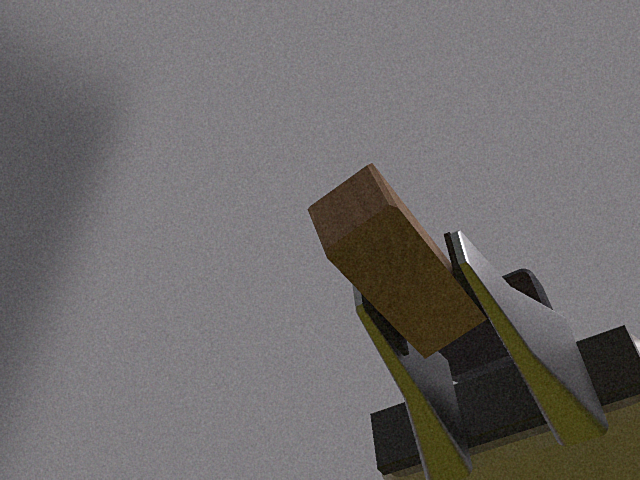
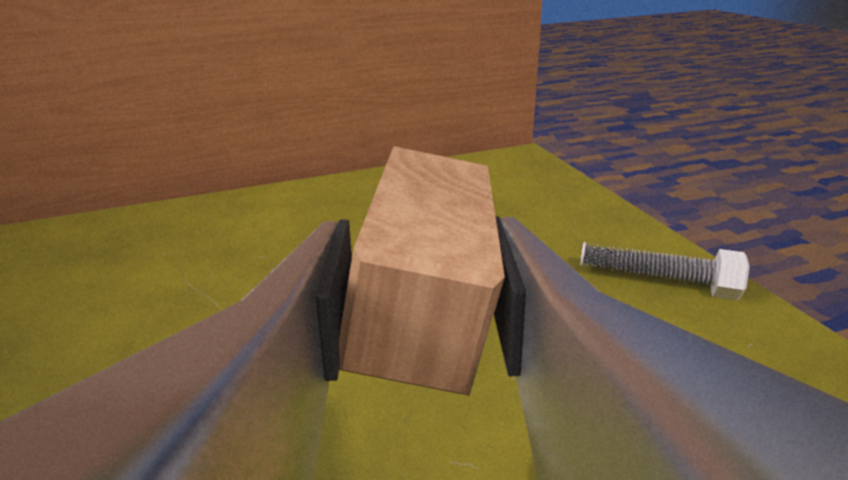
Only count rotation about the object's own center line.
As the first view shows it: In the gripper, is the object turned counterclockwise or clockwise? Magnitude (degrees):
Counterclockwise, 12.2 degrees

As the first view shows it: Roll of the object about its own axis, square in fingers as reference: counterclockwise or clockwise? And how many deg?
Counterclockwise, 12.2 degrees

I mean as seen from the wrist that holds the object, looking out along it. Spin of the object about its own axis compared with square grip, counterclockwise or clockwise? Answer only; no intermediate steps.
Clockwise
